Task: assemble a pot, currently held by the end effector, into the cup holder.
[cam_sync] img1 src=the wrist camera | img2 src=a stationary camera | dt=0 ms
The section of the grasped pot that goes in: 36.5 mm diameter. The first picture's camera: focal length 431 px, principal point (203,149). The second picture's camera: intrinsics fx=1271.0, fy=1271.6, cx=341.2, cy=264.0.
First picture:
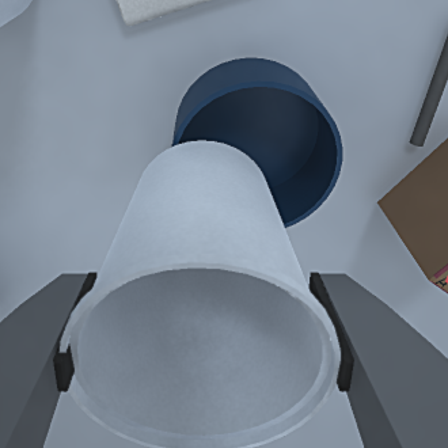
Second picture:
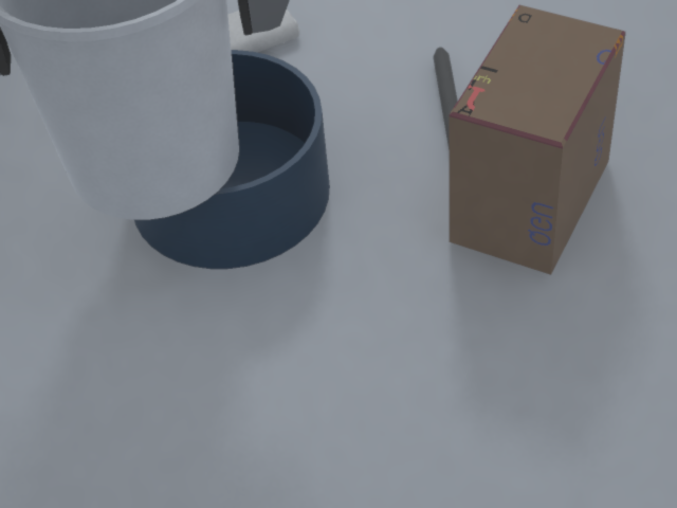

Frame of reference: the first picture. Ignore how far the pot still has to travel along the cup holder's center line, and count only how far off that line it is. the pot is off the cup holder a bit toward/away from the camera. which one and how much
away, 8.6 mm

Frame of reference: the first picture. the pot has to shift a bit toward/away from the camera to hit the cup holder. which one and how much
toward, 8.6 mm

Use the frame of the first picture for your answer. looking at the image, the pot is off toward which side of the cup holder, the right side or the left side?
the left side
